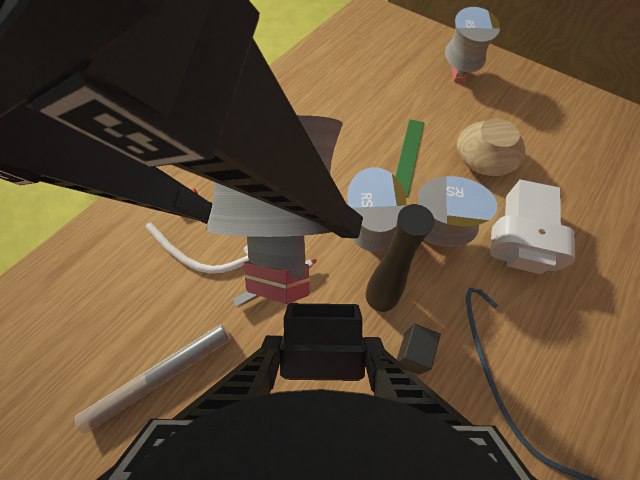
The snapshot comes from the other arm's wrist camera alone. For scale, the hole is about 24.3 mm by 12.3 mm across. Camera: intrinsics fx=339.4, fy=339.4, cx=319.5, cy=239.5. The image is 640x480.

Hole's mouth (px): (323, 310)
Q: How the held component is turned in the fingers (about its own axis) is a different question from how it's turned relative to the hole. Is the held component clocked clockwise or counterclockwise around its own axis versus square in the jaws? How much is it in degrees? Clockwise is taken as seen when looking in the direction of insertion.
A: 5.5° clockwise
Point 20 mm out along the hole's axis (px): (323, 259)
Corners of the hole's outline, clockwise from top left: (293, 305), (353, 305), (356, 317), (290, 316)
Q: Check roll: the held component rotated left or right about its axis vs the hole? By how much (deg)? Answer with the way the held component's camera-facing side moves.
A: 41.3° left
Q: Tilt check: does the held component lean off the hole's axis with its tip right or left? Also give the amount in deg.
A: 2.5° right
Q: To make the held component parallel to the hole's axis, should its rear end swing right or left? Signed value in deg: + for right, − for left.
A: 2.5
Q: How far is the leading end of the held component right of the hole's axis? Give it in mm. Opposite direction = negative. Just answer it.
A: -17.6
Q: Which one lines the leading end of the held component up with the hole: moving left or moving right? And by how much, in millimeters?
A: 17.6 mm right
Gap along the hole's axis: 7.1 mm
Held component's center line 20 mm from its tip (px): (274, 241)
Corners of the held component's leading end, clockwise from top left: (246, 291), (269, 285), (308, 295), (286, 304)
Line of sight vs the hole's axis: 69.6°
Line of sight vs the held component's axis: 72.0°
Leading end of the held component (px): (277, 293)
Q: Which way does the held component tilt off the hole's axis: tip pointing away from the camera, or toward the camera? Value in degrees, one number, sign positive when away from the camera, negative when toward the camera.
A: 0.6
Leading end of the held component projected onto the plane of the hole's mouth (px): (277, 311)
